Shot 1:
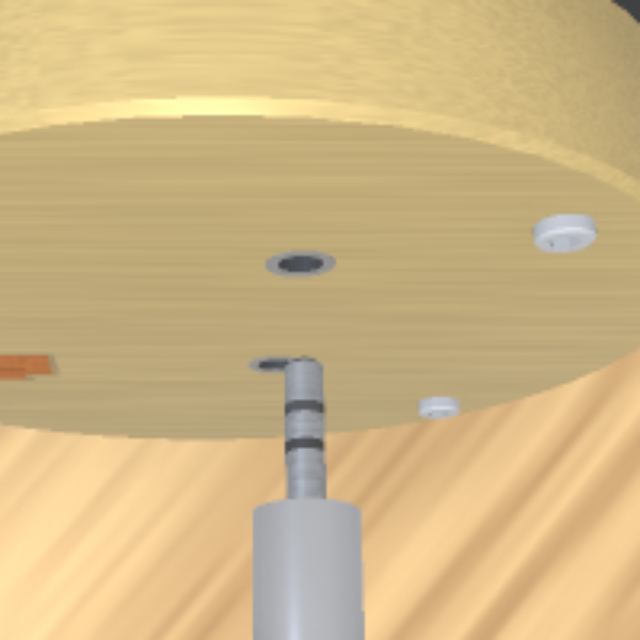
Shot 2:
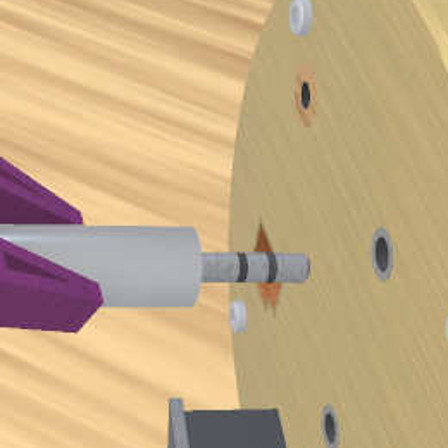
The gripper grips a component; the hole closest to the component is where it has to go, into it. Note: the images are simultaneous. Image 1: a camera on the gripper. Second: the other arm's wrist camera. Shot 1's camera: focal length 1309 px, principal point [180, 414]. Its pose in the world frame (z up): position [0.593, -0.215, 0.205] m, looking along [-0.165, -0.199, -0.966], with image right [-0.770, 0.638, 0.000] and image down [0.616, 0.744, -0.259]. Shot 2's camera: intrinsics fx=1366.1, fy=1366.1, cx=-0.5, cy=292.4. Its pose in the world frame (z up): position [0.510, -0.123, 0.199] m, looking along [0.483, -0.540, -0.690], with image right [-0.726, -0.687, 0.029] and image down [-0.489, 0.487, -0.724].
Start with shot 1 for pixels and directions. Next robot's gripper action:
Tilt the component's tail end 5° away from the viewer, pivoting on its tip. Move the component 1.3 mm toward the viewer. Then slide it straight in.
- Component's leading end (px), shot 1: [303, 362]
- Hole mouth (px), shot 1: [300, 264]
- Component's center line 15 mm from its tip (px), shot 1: [306, 523]
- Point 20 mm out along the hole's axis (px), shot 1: [306, 479]
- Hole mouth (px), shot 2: [382, 254]
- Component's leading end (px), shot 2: [306, 268]
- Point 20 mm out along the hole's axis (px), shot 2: [215, 264]
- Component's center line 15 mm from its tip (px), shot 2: [181, 267]
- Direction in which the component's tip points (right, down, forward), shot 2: [0.99, 0.00, 0.15]
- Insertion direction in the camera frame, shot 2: [0.99, -0.06, 0.11]
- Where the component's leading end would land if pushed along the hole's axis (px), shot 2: [380, 263]
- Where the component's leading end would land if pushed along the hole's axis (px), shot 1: [301, 269]

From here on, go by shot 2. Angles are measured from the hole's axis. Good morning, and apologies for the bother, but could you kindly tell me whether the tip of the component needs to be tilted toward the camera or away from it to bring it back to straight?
Toward

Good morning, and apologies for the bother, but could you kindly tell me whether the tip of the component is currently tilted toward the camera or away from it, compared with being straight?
Away

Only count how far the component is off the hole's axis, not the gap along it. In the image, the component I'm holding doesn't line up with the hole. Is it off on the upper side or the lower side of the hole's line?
lower

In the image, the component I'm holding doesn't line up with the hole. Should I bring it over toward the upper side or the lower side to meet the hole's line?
upper
